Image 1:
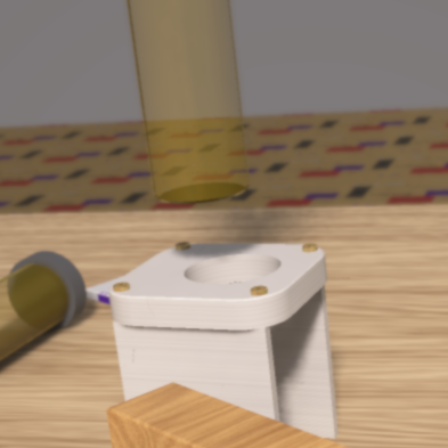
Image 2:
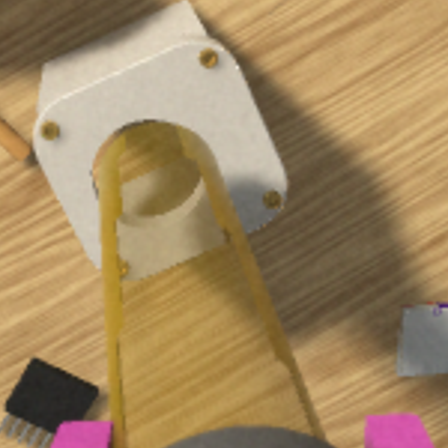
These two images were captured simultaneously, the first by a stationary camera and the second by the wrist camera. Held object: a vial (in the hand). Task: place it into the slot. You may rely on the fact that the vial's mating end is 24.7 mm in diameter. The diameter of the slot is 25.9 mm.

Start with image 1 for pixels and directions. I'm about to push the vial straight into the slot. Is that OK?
Not yet. Shift the vial 5 mm right and 4 mm away from the camera. Then slide it straight in.

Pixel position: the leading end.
(202, 192)

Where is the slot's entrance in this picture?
(232, 268)

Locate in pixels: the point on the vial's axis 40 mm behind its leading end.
(182, 32)

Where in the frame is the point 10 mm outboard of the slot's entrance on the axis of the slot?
(228, 231)

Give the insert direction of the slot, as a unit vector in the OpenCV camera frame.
[0.09, 0.93, 0.35]

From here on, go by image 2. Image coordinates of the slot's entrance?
(149, 175)

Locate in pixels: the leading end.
(158, 178)

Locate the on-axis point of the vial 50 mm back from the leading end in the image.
(179, 278)

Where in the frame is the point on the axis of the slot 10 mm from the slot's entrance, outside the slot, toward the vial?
(152, 189)

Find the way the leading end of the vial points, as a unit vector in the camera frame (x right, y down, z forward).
[-0.14, -0.21, 0.97]

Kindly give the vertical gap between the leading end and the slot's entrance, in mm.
22 mm

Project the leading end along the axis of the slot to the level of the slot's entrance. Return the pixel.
(151, 147)

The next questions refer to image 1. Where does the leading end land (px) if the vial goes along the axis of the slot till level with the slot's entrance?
(212, 274)
